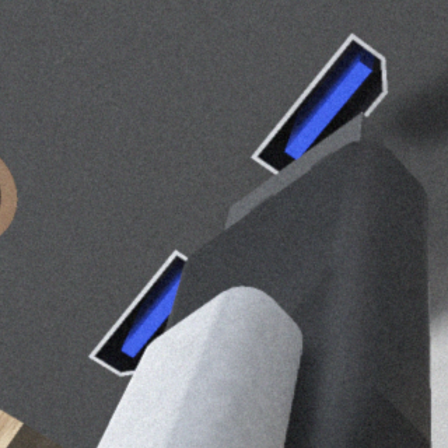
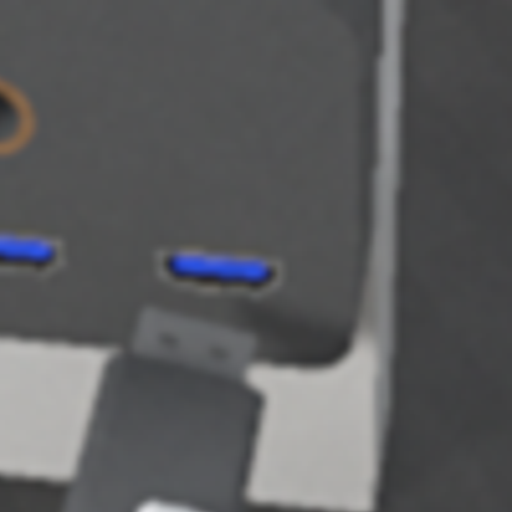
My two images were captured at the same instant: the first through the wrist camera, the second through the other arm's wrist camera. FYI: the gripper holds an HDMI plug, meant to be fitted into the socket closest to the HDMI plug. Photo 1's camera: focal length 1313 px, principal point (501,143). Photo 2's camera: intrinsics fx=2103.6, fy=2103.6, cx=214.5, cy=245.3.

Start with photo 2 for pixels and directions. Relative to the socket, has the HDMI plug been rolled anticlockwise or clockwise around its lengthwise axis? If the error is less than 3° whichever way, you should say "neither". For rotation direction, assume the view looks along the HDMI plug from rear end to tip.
Clockwise

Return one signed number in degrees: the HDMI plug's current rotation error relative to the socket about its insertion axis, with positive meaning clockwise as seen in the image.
14.1

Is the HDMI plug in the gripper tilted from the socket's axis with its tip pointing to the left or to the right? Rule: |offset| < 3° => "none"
none

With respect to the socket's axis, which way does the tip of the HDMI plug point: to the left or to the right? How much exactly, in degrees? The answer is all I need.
Left, 0.9°

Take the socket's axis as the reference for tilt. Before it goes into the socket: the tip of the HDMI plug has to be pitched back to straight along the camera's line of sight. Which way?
Away from the lens

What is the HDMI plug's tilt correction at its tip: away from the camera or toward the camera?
The tip needs 3.6° away from the camera.

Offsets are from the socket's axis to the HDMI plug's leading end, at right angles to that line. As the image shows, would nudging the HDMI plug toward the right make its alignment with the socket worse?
No

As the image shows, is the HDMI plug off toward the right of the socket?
No

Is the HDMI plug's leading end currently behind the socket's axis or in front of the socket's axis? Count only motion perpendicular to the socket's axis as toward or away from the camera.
Behind

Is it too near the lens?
No
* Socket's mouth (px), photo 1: (326,115)
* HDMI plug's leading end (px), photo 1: (313,177)
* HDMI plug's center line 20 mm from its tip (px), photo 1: (293,318)
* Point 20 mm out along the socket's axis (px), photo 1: (295,223)
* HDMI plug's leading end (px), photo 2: (196,331)
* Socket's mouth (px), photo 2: (218,273)
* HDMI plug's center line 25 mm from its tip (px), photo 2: (157,495)
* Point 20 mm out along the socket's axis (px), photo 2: (189,388)
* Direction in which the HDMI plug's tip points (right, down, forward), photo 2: [0.17, -0.71, 0.68]
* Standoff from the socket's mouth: 10 mm
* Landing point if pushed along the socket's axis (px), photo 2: (210,277)
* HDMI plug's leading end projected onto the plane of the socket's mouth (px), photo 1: (327,128)
